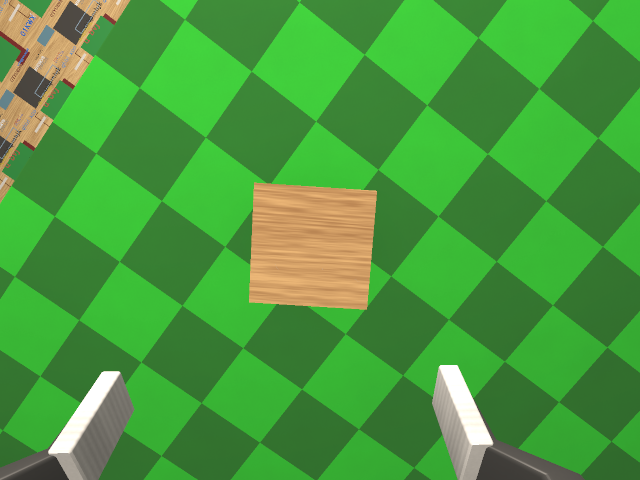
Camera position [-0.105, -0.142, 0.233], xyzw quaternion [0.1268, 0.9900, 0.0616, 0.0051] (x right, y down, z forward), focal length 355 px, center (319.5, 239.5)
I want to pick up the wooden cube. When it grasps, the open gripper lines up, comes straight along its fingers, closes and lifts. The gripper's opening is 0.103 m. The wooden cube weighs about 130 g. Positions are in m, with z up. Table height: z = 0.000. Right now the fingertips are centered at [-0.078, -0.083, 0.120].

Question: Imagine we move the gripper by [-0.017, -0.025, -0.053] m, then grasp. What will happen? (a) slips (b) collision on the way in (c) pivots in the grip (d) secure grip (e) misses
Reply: e
